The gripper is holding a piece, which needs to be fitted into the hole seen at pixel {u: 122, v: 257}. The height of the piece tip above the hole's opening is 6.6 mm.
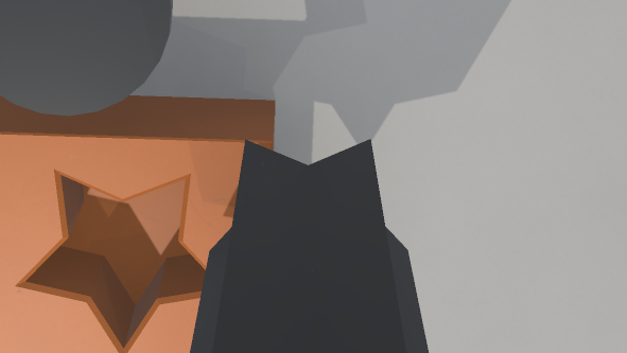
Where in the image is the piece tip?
(308, 220)
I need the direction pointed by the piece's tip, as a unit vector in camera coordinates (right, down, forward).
[0.00, -0.23, 0.97]
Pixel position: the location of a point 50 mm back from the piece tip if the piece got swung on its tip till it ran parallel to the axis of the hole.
(310, 348)
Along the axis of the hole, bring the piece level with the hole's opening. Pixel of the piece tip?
(308, 206)
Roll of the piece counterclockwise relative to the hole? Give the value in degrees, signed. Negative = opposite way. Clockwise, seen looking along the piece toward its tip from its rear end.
+2.4
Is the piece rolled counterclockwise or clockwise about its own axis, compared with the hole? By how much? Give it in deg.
Counterclockwise, 2.4°
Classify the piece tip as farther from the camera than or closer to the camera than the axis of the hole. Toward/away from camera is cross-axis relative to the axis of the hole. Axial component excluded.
Closer
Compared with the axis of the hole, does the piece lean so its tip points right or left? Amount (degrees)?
Right, 0.6°
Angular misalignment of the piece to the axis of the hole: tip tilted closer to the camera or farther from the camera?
Farther
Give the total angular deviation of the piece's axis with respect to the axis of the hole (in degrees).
2.2°
